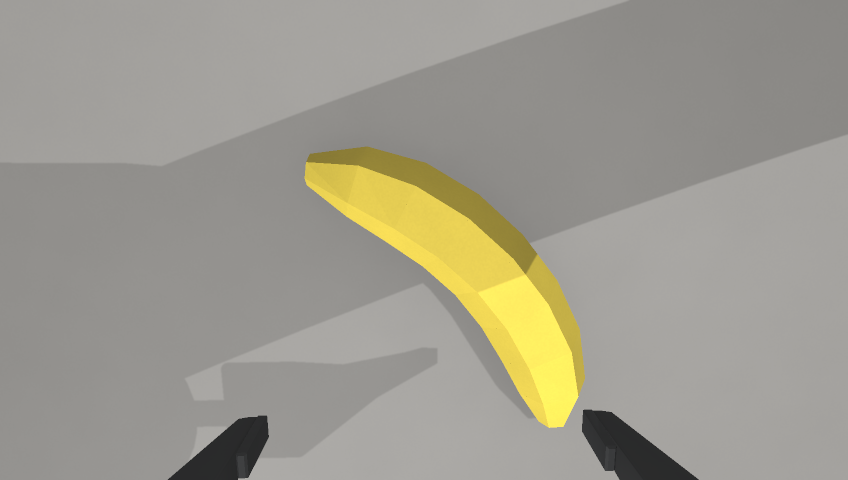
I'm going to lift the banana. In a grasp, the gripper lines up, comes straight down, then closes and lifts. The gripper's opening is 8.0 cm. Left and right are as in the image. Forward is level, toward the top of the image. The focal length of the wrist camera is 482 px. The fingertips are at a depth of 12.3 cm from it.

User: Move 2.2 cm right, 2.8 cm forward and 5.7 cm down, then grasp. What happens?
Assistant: It's held firmly, and lifts cleanly.

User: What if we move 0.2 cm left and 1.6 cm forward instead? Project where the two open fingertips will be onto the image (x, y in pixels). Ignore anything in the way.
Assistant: [255, 366] and [577, 361]

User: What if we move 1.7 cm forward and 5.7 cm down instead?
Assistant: [312, 293] and [531, 290]

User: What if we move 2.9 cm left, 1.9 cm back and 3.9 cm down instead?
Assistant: [220, 412] and [455, 408]

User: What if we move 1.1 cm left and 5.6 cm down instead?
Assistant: [283, 340] and [500, 336]

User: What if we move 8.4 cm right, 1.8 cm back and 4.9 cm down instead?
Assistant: [542, 390] and [759, 387]

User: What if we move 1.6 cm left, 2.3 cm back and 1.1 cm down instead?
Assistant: [230, 476] and [509, 471]
